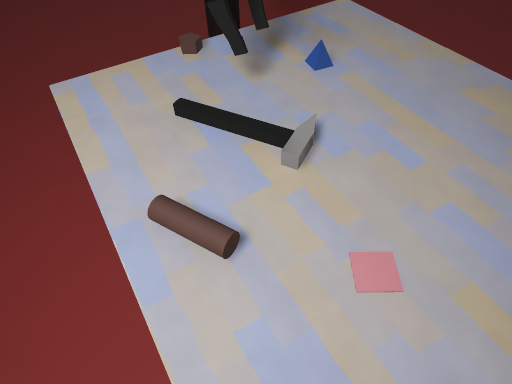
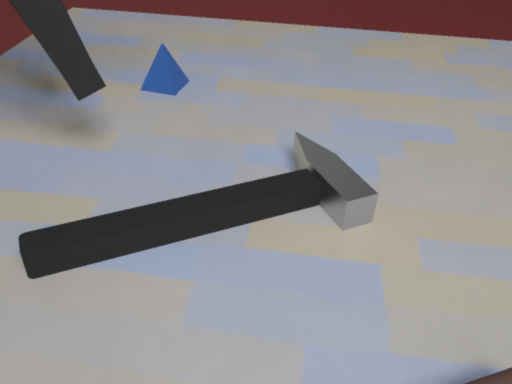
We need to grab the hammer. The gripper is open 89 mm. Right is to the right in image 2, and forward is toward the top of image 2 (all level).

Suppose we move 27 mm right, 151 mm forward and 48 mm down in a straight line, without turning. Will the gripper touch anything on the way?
Yes.
